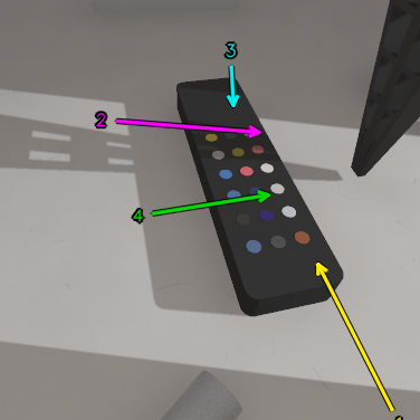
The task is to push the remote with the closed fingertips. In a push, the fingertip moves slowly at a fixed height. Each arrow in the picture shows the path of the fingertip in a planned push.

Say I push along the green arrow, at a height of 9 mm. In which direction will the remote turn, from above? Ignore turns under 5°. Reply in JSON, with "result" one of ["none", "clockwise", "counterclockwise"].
{"result": "counterclockwise"}
